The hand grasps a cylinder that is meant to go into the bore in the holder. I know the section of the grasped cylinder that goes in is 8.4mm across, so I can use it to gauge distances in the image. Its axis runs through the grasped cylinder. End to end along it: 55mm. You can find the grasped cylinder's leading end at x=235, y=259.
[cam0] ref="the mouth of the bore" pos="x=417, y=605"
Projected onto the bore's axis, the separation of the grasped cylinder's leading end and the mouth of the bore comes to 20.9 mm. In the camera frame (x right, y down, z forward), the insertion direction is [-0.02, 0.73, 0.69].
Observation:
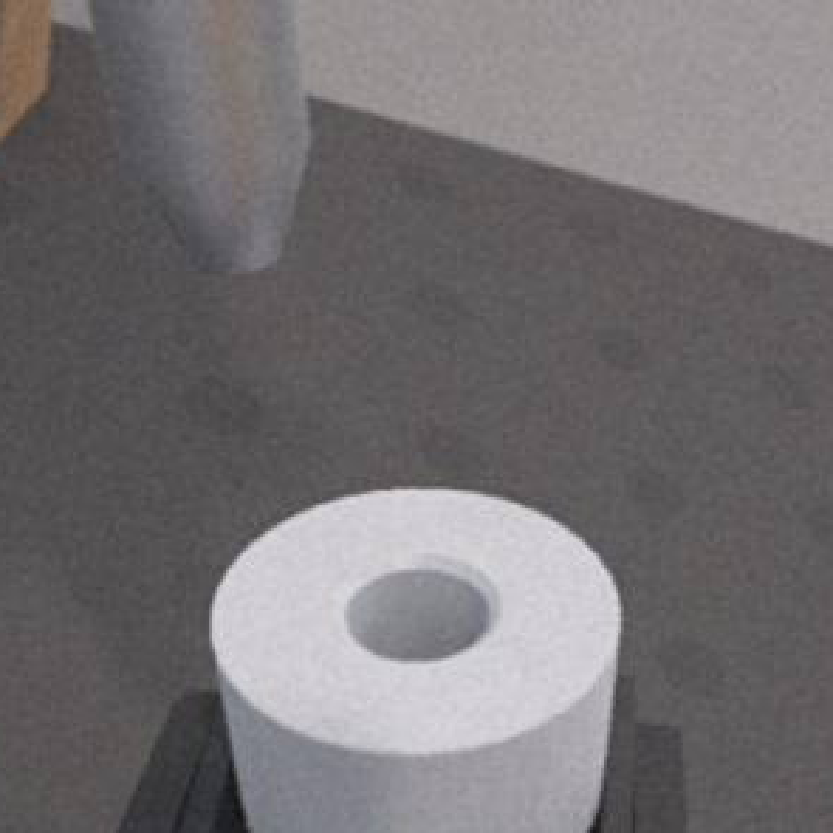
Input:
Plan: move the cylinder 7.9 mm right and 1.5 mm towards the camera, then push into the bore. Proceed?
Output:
Not yet. Swing the cylinder's rear end 3 degrees right and 7 degrees towards the camera, pivoting on its tip. Then make that move, and push it straight in.
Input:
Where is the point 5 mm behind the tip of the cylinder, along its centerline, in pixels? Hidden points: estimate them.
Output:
x=216, y=147
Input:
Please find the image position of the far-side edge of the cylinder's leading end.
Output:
x=237, y=245
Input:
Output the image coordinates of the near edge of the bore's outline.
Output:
x=424, y=654
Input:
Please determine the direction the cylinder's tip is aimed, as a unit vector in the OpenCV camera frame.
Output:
[0.04, 0.80, 0.60]
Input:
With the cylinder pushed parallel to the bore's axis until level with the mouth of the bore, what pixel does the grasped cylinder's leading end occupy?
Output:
x=281, y=599
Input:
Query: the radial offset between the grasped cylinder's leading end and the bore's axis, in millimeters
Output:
8.0 mm
